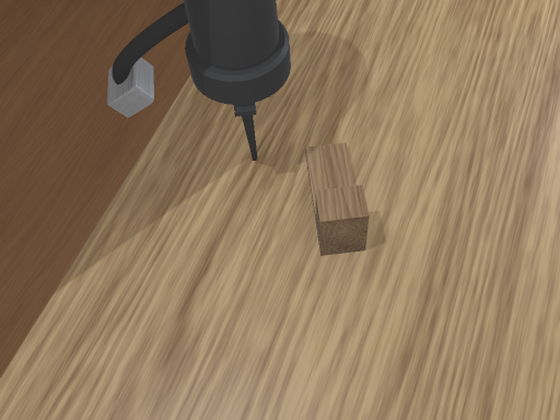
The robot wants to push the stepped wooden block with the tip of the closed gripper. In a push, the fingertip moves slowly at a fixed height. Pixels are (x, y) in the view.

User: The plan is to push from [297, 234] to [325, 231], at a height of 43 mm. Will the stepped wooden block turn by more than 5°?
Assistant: Yes
